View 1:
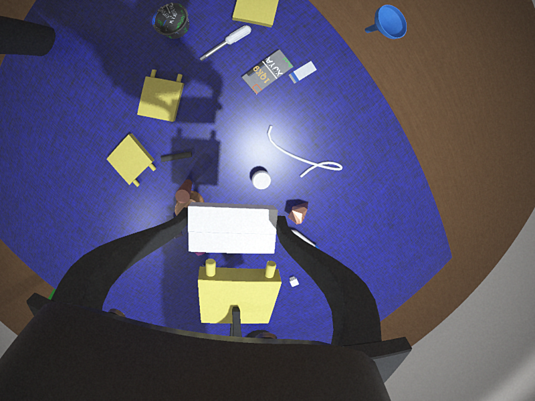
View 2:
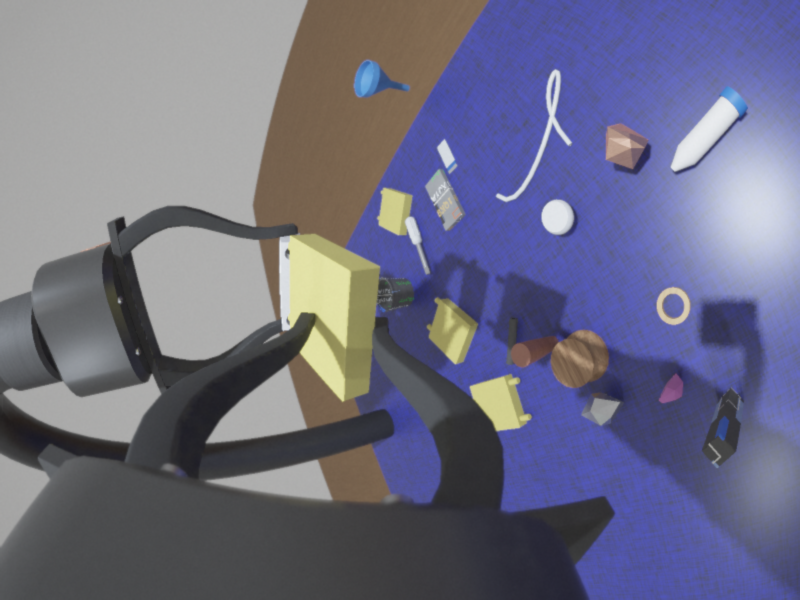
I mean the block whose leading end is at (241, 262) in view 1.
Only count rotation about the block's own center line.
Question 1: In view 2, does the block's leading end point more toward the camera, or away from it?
away

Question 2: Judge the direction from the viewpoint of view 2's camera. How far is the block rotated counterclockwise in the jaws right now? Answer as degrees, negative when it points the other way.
-2

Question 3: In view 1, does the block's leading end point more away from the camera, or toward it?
toward
